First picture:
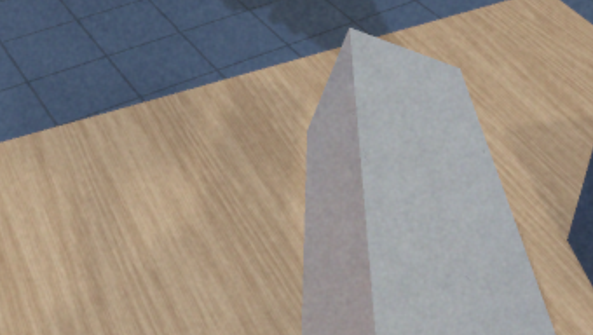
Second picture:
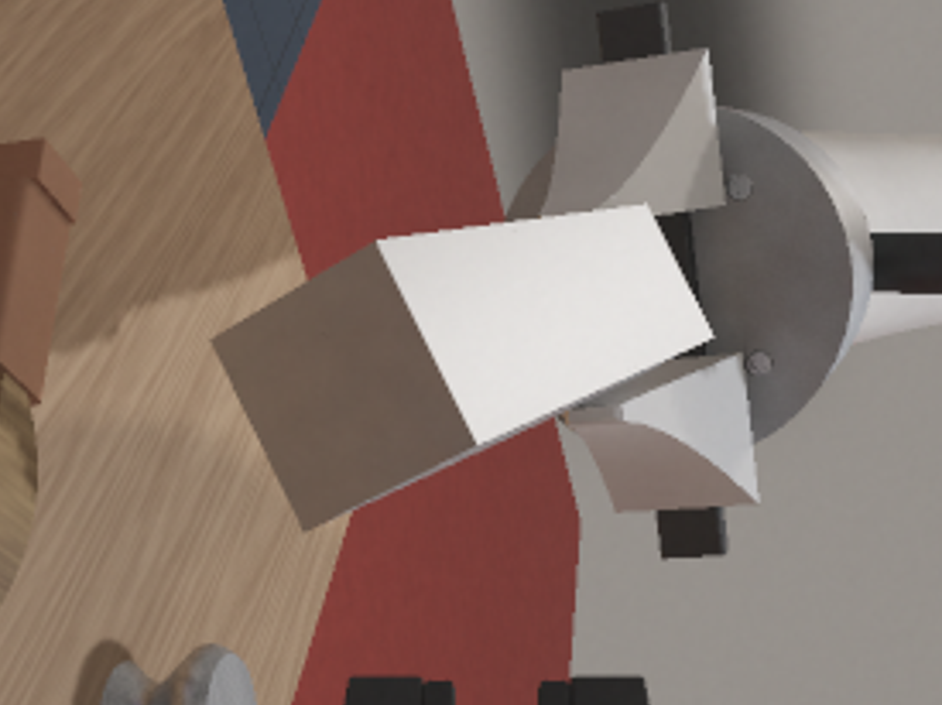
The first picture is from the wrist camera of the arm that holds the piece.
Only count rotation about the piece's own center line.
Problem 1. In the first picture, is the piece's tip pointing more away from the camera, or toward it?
away

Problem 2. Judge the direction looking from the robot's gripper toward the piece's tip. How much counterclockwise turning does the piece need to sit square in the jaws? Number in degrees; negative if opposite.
21
